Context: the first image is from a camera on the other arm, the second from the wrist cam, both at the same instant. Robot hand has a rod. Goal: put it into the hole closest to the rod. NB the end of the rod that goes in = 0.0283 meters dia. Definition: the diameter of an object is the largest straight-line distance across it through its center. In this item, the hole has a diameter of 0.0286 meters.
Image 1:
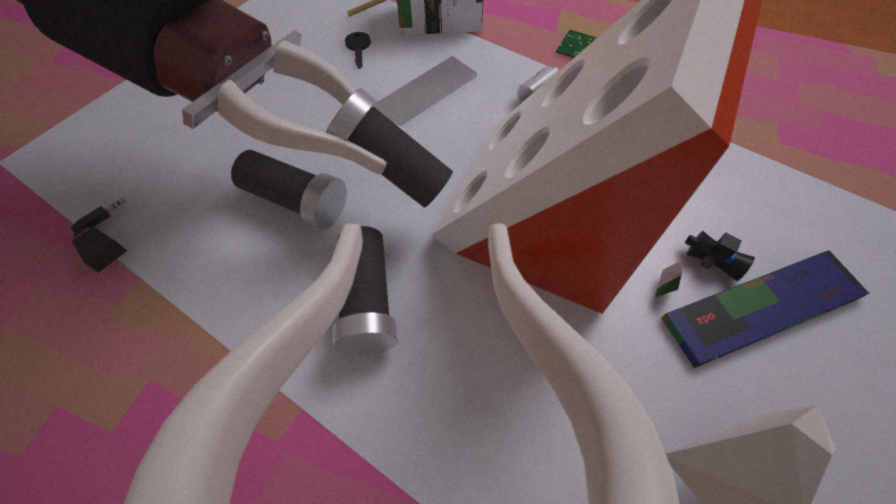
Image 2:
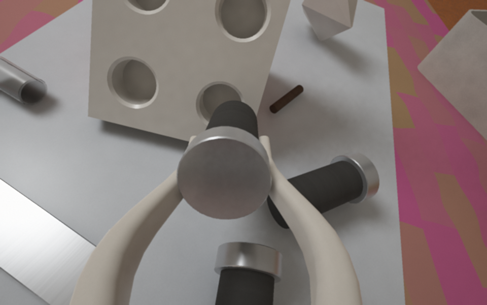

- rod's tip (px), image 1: (438, 189)
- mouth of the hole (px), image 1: (470, 191)
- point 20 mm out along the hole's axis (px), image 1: (445, 171)
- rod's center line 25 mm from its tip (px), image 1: (405, 163)
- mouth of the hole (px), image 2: (220, 106)
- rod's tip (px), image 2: (234, 123)
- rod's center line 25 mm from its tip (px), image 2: (231, 138)
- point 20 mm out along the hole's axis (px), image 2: (217, 114)
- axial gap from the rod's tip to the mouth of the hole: 17.0 mm
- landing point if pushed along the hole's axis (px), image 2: (235, 115)
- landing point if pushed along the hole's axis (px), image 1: (459, 206)

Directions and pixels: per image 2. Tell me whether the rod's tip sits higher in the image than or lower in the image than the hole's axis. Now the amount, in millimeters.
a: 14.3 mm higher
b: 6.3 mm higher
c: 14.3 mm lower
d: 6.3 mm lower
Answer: d

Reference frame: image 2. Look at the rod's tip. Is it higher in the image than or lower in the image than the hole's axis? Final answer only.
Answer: lower

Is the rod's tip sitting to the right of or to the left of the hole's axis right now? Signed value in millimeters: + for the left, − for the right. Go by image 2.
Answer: -9.6

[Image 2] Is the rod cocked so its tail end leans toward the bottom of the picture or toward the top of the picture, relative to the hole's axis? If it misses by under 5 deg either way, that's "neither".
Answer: neither

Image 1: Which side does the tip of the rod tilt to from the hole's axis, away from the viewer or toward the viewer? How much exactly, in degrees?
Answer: 2 deg toward

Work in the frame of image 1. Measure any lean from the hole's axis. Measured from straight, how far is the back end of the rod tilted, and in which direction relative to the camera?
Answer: 2°, away from the camera
